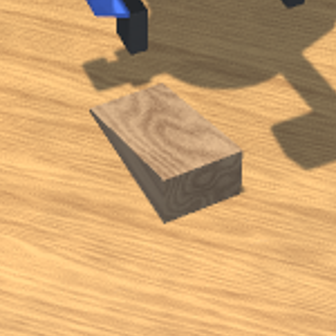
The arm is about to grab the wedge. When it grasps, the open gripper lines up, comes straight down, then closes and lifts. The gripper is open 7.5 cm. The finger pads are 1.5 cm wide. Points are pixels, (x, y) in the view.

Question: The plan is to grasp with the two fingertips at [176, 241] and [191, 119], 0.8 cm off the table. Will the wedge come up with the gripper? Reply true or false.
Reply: false
